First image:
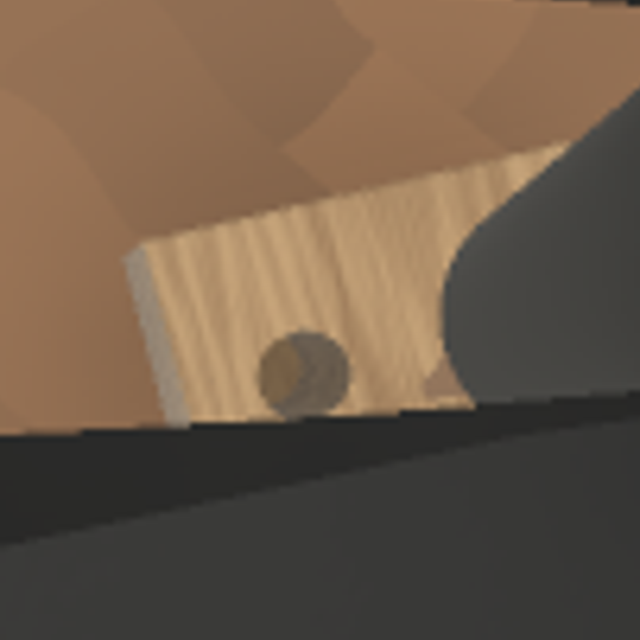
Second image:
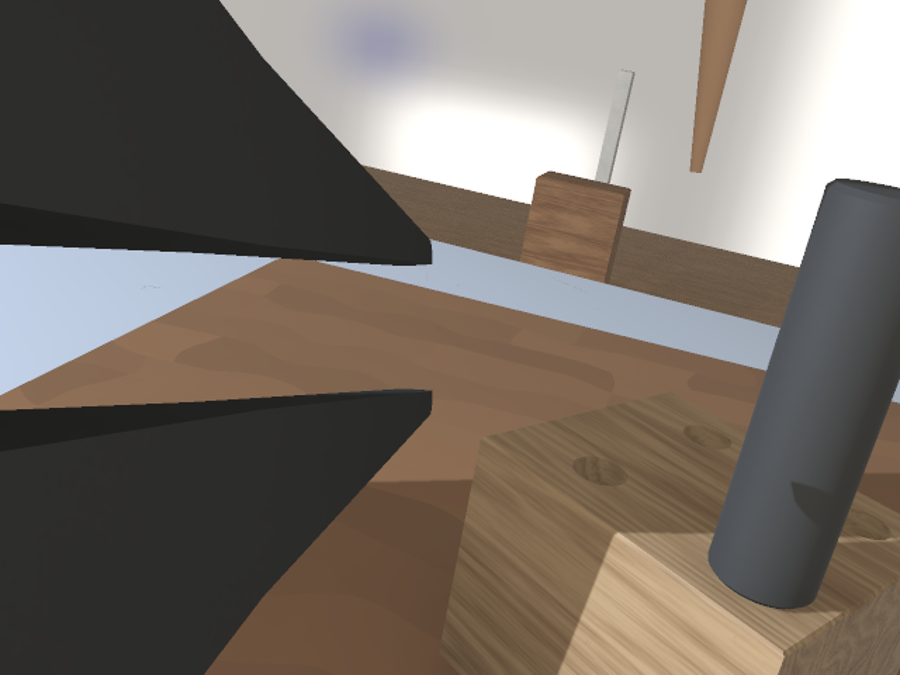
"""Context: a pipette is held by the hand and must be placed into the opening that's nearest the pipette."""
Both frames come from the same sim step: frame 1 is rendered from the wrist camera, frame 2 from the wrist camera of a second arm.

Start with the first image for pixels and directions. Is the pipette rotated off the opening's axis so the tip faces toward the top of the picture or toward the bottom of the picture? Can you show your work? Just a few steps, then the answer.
Tip at (432, 388)
50 mm back along its center line: (560, 319)
If it were straight, that would be at (562, 405)
The difference has a component of 85.8 px toward the top of the picture
At about 13.58 px/mm, that's 85.8 / 13.58 = 6.3 mm
Its rear end leans asin(6.3 / 50) = 7° that way, so its tip points toward the bottom of the picture
=> Down

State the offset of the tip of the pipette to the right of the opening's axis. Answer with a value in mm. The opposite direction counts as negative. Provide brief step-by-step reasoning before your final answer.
Tip at (432, 388), opening at (304, 375)
Gap along the axis ≈ 62.6 mm
Pushed straight in, it lands at (339, 375)
Its miss has a component of 34.5 px right
Scale that way ≈ 8.11 px/mm
Offset = 34.5 / 8.11 = 4.3 mm
=> 4.3
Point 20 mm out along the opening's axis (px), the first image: (326, 379)
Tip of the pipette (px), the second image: (695, 172)
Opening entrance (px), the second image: (599, 470)
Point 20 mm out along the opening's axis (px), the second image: (622, 383)
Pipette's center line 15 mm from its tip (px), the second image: (710, 87)
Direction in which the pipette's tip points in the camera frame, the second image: [-0.11, 0.96, 0.24]
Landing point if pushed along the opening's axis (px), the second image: (616, 469)

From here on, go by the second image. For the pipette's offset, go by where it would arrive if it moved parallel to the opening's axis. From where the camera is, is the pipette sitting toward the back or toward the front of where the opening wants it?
back

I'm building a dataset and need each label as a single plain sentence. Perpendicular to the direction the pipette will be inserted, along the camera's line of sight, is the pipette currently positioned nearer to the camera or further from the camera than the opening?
It is positioned further from the camera.
